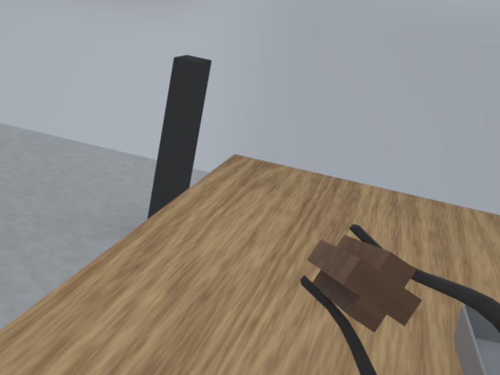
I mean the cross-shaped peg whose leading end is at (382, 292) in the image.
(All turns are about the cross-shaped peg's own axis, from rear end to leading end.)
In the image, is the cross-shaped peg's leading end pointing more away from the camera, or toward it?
toward
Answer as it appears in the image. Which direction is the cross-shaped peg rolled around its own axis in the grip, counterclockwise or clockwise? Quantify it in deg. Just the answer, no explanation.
10 deg counterclockwise
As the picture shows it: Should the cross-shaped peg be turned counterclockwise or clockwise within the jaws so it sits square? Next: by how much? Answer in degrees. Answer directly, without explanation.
10 deg clockwise
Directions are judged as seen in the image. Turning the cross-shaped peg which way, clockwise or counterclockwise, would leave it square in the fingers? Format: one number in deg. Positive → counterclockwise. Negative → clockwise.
-10
